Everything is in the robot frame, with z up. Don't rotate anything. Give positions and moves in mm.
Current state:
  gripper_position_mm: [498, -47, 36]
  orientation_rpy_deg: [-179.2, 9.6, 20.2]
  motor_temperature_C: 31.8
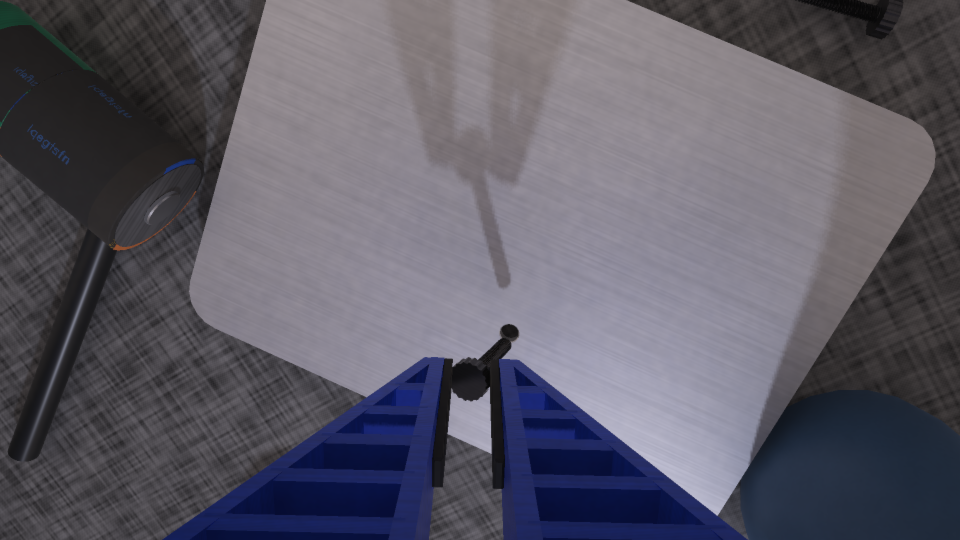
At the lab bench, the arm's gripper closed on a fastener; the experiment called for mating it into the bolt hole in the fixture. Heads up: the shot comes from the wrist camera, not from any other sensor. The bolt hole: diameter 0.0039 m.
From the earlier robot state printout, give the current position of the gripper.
[498, -47, 36]
